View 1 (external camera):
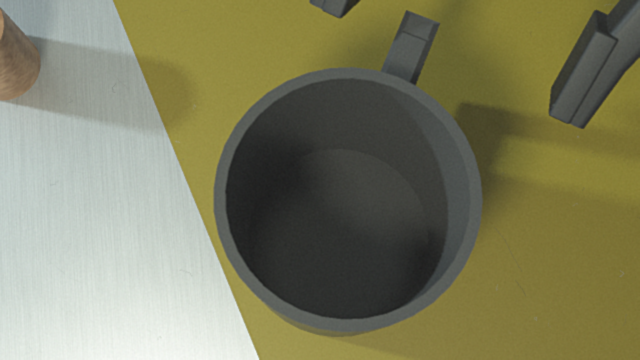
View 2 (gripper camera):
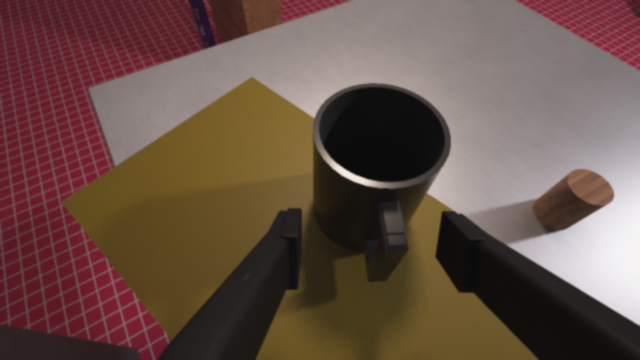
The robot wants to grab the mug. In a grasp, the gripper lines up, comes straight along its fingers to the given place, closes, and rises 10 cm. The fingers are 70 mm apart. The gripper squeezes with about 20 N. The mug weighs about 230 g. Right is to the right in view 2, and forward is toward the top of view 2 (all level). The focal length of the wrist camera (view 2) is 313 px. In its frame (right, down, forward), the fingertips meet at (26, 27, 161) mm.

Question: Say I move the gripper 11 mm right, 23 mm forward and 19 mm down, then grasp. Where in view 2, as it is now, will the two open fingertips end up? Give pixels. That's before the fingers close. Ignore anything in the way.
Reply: (322, 209) and (437, 211)

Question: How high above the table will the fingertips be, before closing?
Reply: 61 mm

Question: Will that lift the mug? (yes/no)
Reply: yes

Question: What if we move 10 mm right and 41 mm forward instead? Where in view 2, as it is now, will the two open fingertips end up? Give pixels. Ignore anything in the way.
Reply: (321, 166) and (441, 169)

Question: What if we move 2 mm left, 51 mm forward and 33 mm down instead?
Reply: (302, 182) and (404, 183)
